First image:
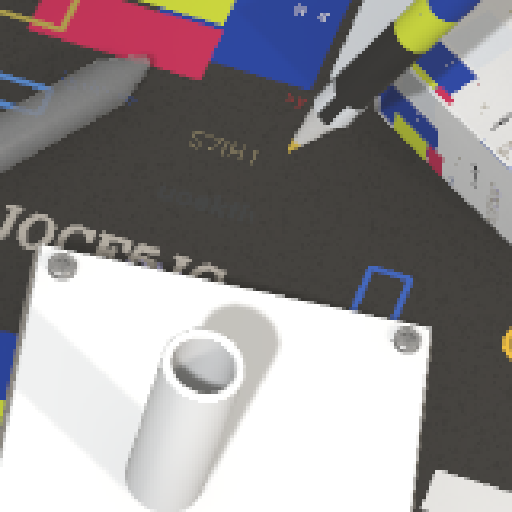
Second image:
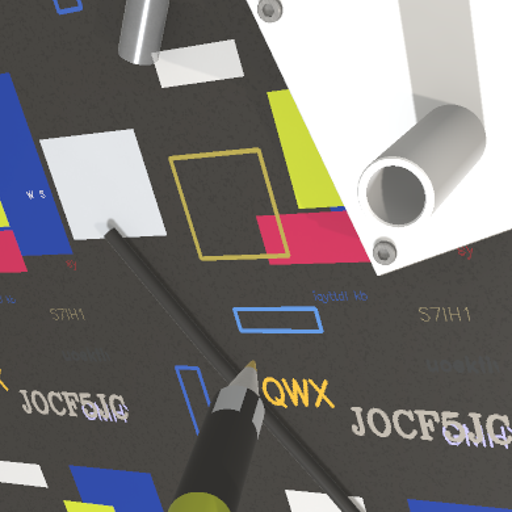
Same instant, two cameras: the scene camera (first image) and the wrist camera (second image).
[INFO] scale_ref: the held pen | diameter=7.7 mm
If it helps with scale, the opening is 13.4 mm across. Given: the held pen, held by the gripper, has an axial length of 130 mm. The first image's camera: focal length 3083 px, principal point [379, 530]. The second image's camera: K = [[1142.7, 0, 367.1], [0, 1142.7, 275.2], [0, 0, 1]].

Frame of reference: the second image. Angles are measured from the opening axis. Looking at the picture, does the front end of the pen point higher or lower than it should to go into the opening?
lower
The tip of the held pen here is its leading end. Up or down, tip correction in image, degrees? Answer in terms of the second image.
Up 3°
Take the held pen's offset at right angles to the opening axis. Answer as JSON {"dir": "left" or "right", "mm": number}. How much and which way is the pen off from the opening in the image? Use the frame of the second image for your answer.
{"dir": "right", "mm": 2.4}
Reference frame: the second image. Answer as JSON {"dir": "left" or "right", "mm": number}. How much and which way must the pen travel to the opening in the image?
{"dir": "left", "mm": 2.4}
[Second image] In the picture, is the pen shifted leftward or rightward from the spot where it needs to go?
It's shifted rightward.
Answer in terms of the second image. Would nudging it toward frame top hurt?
No
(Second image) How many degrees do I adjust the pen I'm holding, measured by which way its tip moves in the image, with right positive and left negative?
17°
